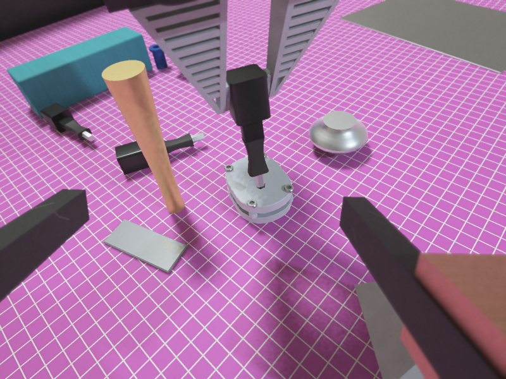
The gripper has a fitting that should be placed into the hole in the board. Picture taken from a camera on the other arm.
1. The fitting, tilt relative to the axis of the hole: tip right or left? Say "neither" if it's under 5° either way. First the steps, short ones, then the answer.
Tip at (260, 184)
50 mm back along its center line: (247, 101)
If it were straight, that would be at (253, 106)
The difference has a component of 5.3 px left
At about 2.23 px/mm, that's 5.3 / 2.23 = 2.4 mm
Its top leans asin(2.4 / 50) = 3° that way, so its tip points right
=> neither

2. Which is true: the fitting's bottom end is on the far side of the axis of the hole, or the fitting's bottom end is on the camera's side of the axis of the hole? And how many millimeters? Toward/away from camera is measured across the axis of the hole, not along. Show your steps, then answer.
Tip at (260, 184), hole at (260, 185)
Gap along the axis ≈ 9.9 mm
Pushed straight in, it lands at (261, 196)
Its miss has a component of 10.7 px towards the camera
Scale that way ≈ 1.25 px/mm
Offset = 10.7 / 1.25 = 8.6 mm
=> 8.6 mm to the camera's side

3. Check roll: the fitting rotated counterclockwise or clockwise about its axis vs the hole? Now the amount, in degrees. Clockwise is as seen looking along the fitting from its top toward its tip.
Hard to tell from this view: somewhere between 24° clockwise and 12° counterclockwise. A closer look or another angle would help.

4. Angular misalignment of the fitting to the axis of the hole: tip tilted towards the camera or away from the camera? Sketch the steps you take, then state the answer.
Tip at (260, 184)
50 mm back along its center line: (247, 101)
If it were straight, that would be at (253, 106)
The difference has a component of 5.8 px away from the camera
At about 1.21 px/mm, that's 5.8 / 1.21 = 4.8 mm
Its top leans asin(4.8 / 50) = 6° that way, so its tip points towards the camera
=> towards

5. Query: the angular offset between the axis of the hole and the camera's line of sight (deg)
44

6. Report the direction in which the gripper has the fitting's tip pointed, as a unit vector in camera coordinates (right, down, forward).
[0.14, 0.75, 0.65]
